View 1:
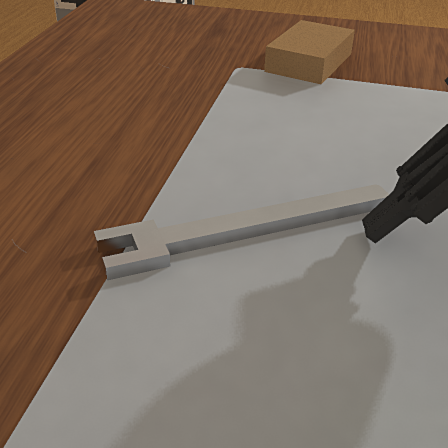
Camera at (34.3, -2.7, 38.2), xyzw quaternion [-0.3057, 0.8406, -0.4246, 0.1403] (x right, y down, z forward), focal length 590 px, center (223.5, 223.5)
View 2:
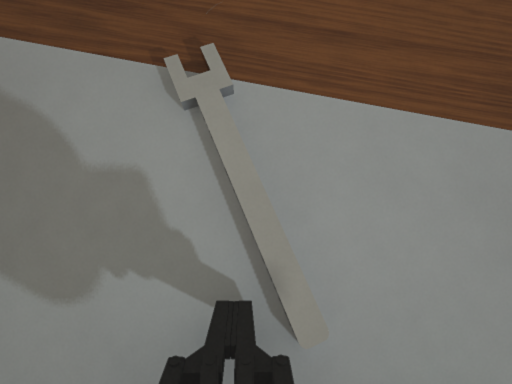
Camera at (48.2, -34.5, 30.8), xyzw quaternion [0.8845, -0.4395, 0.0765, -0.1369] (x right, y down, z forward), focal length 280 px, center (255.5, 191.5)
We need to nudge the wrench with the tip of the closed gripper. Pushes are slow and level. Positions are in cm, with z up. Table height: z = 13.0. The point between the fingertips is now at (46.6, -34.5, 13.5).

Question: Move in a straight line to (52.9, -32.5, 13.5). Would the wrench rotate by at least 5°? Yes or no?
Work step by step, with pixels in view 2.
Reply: The push goes from (234, 307) to (270, 202).
In view 2, it goes mostly up.
The center of mass is at (237, 163).
The push's line passes right of the center of mass.
Pushing up, right of the center of mass, turns it counterclockwise.
Answer: Yes
